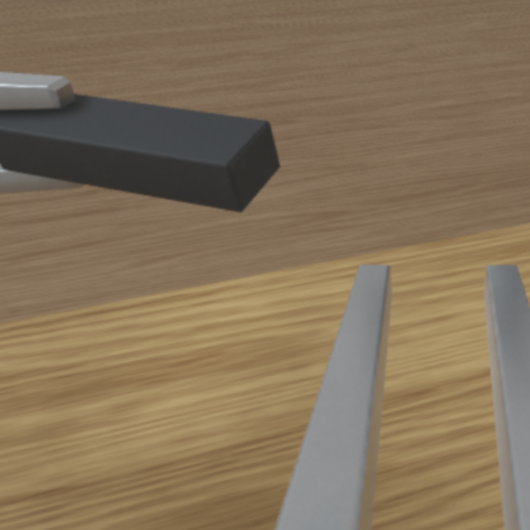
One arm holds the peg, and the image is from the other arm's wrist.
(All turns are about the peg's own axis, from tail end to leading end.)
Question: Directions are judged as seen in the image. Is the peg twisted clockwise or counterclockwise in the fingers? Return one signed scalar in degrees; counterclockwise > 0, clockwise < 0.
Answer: 11
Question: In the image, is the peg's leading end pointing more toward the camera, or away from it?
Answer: Toward
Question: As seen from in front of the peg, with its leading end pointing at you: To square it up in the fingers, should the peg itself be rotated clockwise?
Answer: Yes
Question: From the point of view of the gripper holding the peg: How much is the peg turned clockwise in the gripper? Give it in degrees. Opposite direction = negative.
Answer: 11
